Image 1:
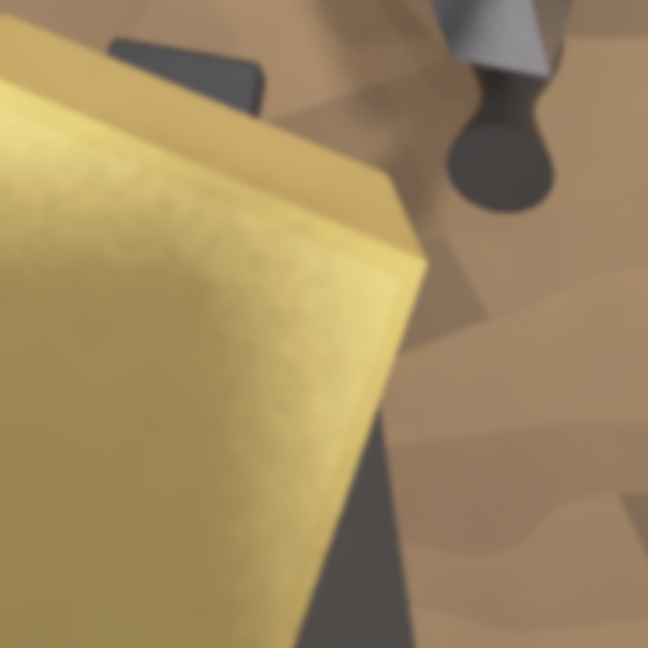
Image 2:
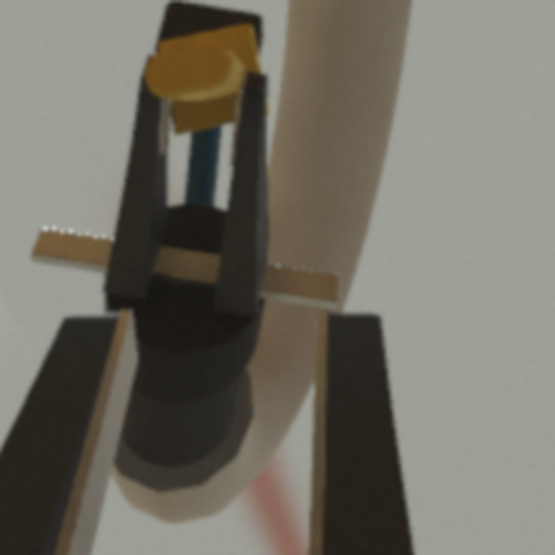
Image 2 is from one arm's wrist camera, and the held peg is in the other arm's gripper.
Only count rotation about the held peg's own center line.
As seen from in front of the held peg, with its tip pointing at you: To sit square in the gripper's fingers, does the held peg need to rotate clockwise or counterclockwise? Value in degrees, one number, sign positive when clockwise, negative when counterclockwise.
22
